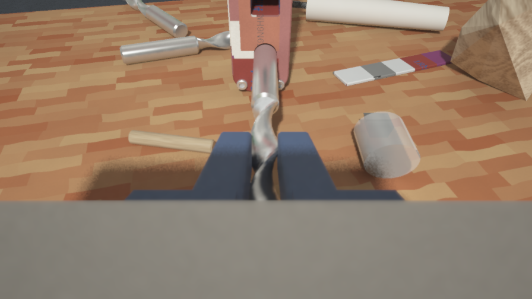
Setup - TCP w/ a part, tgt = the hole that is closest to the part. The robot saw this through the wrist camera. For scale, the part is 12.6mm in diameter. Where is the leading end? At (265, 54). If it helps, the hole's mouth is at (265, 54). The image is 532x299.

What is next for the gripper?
It's lined up and straight, so guide it straight in.
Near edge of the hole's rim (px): (265, 43)
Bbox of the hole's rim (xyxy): [253, 43, 276, 64]
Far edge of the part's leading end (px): (265, 62)
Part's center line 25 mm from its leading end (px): (265, 76)
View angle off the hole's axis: 26°
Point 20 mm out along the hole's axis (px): (265, 71)
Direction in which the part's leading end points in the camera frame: [0.00, -0.65, 0.76]
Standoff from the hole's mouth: 0.2 mm
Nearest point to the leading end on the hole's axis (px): (265, 54)
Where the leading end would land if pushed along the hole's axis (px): (265, 54)
